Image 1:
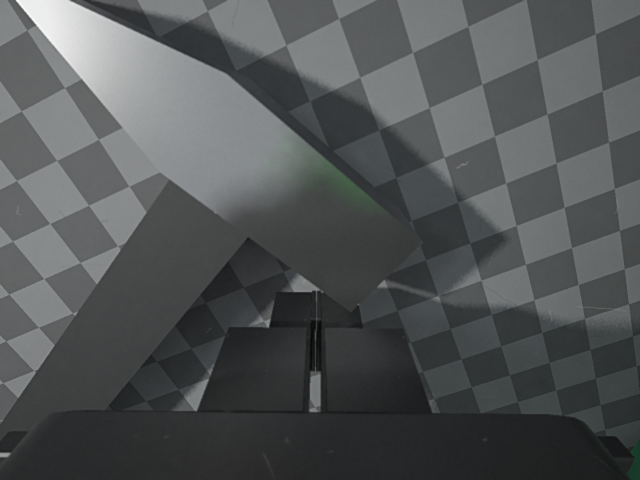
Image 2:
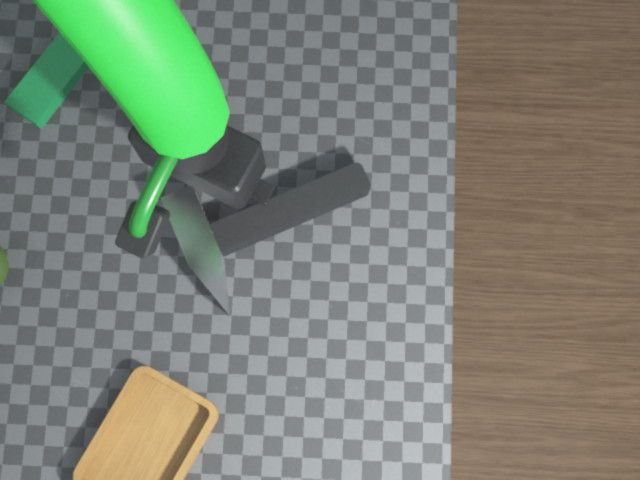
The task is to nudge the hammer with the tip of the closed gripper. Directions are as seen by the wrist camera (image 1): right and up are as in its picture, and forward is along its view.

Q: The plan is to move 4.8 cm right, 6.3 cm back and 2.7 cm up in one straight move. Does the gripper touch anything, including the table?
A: Yes.
